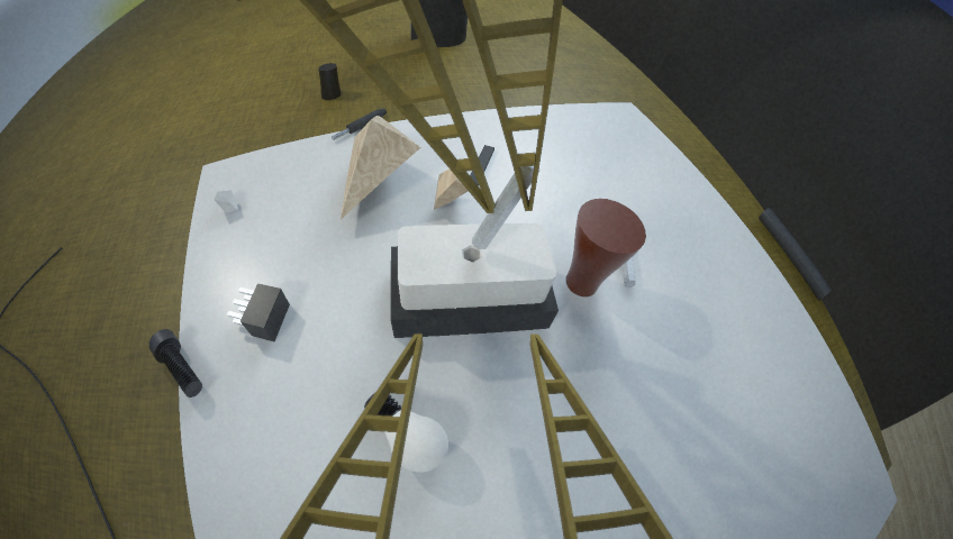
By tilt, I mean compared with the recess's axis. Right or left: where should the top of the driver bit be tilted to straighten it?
left

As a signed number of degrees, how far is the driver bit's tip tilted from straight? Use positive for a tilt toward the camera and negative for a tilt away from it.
+10°

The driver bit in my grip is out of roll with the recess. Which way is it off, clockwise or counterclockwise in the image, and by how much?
Clockwise, by 14°.

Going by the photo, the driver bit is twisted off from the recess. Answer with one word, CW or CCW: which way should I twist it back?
CCW

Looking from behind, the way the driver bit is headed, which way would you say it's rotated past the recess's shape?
Clockwise.

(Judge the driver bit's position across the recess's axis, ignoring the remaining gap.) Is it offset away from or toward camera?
Away

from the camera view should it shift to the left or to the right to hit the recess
to the left
